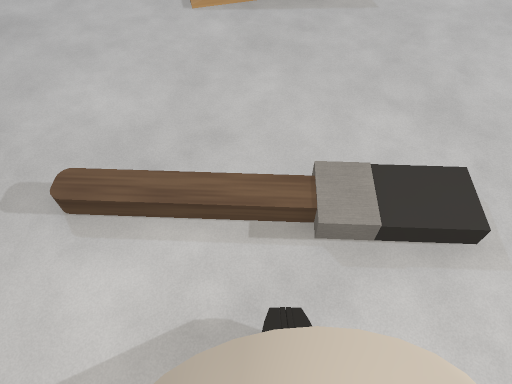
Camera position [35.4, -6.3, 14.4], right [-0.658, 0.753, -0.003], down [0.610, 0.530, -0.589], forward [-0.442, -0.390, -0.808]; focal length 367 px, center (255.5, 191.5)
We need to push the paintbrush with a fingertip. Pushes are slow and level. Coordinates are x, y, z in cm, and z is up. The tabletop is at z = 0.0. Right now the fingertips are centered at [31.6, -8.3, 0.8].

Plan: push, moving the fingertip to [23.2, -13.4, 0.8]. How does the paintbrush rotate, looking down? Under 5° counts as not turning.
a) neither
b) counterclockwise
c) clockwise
b

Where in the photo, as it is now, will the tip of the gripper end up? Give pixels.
[307, 130]
